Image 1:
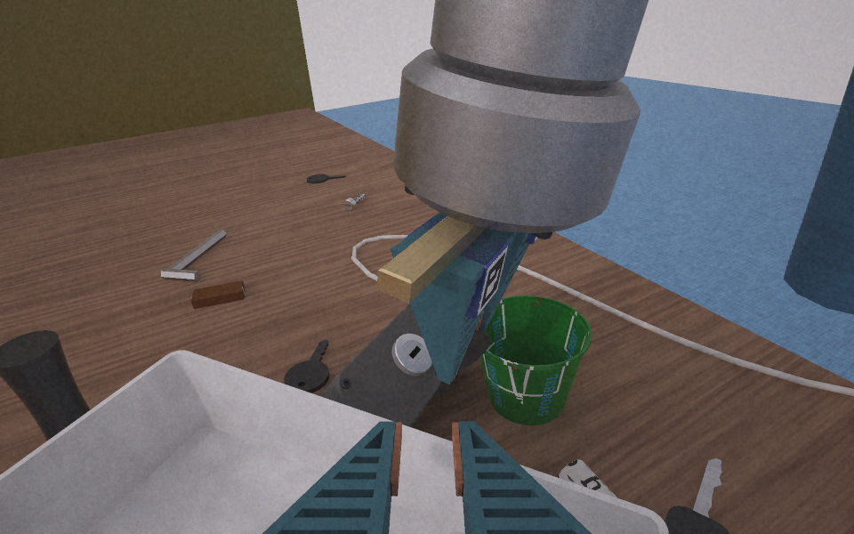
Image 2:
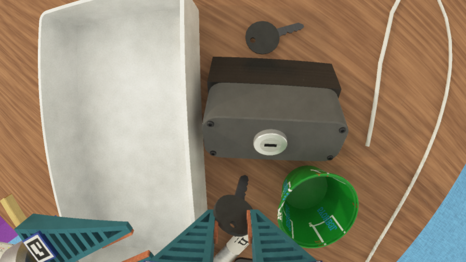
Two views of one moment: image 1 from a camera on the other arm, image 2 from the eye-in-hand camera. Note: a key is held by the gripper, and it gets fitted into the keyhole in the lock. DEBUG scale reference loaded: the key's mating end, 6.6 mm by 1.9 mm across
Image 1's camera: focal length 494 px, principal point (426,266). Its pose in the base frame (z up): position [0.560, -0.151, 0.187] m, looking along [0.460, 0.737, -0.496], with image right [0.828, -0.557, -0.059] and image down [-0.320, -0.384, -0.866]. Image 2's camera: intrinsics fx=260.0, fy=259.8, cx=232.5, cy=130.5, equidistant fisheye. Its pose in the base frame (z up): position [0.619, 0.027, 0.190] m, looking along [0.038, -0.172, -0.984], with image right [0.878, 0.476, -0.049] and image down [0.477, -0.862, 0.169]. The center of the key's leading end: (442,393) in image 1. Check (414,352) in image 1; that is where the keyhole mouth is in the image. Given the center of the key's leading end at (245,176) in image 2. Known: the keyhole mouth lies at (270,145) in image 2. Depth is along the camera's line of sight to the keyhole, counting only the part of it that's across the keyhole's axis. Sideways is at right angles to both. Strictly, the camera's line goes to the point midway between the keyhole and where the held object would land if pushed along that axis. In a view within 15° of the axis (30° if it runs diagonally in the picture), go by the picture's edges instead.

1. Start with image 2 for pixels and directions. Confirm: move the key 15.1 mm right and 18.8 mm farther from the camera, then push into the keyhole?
Not yet. That move goes the wrong way. Swing the key's tail end 8° right and 16° farther from the camera, pivoting on its tip. Twist it 26° counterclockwise, as seen from its tail end. Move the key 15.1 mm right and 18.8 mm closer to the camera. Then guide it straight in.
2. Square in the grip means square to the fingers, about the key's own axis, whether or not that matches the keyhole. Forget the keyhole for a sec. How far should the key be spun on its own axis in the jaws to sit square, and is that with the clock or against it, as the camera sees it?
28 degrees against the clock
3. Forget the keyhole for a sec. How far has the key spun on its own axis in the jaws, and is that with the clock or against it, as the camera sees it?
28 degrees with the clock
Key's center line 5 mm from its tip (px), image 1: (445,387)
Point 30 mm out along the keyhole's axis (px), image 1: (448,320)
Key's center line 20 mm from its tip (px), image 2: (239,199)
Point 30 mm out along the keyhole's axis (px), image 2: (272,189)
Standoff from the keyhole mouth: 9.7 mm
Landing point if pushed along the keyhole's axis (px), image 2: (246,163)
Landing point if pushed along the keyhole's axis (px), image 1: (431,402)
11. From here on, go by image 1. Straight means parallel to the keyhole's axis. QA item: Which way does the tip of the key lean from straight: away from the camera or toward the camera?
The tip leans 11° away from the camera.
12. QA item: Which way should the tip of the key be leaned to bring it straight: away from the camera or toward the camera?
The tip should be leaned 11° toward the camera.
